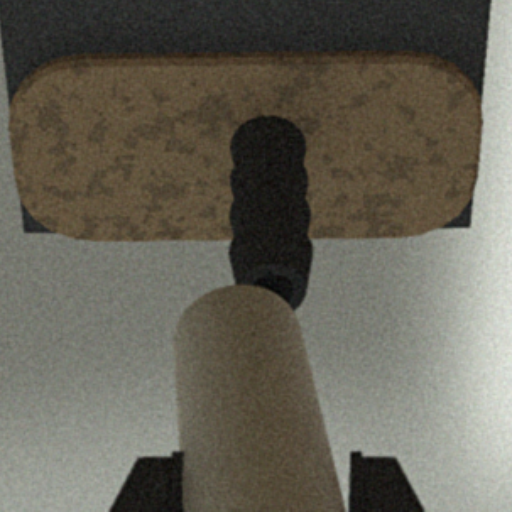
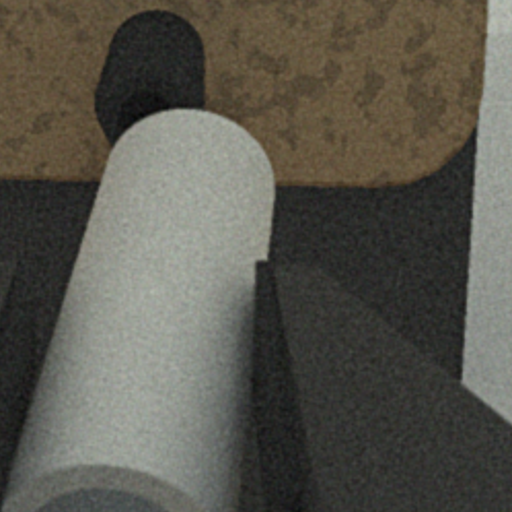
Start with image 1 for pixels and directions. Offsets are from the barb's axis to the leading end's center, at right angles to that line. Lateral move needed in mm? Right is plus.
3.9 mm
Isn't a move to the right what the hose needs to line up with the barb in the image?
Yes
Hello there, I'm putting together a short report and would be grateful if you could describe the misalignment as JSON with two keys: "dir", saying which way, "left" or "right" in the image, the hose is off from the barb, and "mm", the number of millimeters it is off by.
{"dir": "left", "mm": 3.9}
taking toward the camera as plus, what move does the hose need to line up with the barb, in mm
-2.8 mm
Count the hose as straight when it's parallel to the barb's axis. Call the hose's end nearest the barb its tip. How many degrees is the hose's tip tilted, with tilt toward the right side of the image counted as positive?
-5°
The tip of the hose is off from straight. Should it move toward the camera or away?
toward
